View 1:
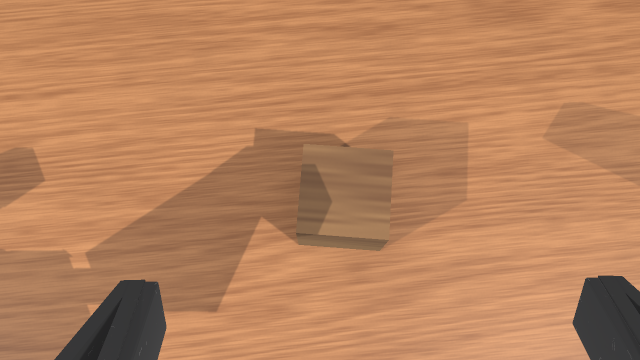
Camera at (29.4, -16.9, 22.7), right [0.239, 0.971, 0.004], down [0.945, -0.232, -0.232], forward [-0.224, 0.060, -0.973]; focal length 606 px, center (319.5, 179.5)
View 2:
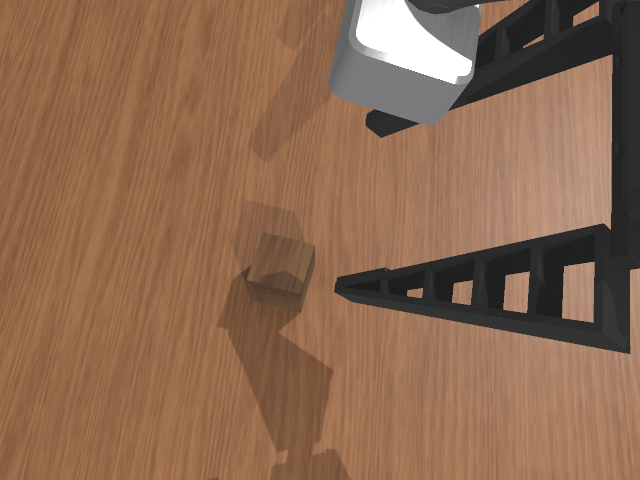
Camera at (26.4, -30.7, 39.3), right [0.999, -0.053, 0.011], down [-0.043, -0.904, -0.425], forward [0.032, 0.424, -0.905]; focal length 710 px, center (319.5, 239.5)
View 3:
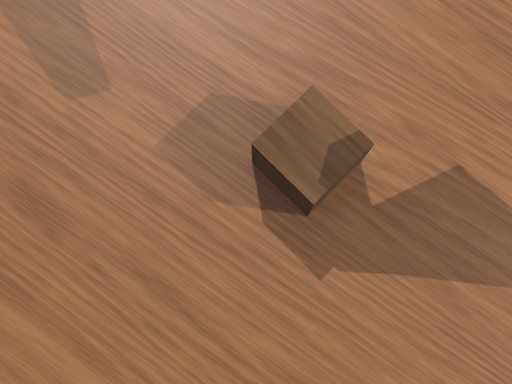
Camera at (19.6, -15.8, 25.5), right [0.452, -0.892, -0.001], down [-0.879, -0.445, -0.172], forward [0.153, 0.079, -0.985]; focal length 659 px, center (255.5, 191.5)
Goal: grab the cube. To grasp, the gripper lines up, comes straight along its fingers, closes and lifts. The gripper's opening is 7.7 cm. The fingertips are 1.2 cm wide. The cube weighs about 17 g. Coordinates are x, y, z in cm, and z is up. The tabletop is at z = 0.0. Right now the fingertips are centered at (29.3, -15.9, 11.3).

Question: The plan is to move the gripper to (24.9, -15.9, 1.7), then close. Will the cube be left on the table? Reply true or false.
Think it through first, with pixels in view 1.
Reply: Open fingertips: (208, 189) and (424, 187)
Their height above the table: 1.7 cm
Way in: clear.
The fingers overlap it by 2.4 cm from their tips.
Width at the pads: 2.9 cm
Once gripped, the pads press on it head-on.
Weight: about 17 g
Center of mass: (343, 200)
The pads can hold that.
Answer: false

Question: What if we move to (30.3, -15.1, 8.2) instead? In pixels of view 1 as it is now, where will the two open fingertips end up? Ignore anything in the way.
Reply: (236, 341) and (567, 338)

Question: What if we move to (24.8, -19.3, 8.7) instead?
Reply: (13, 155) and (334, 153)

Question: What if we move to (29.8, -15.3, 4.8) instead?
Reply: (241, 324) and (507, 322)

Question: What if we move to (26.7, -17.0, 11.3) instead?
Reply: (81, 184) and (478, 181)
